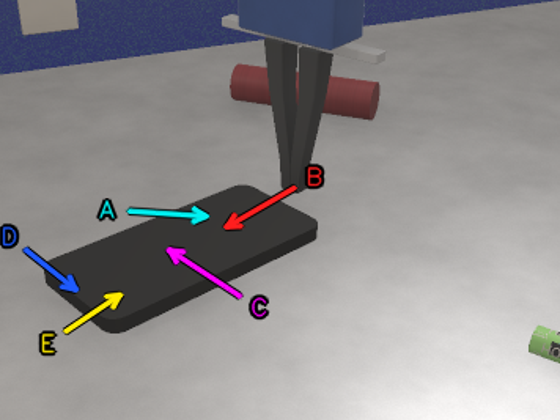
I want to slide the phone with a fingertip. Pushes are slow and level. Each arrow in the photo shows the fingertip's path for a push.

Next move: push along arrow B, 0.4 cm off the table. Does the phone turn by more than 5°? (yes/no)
no
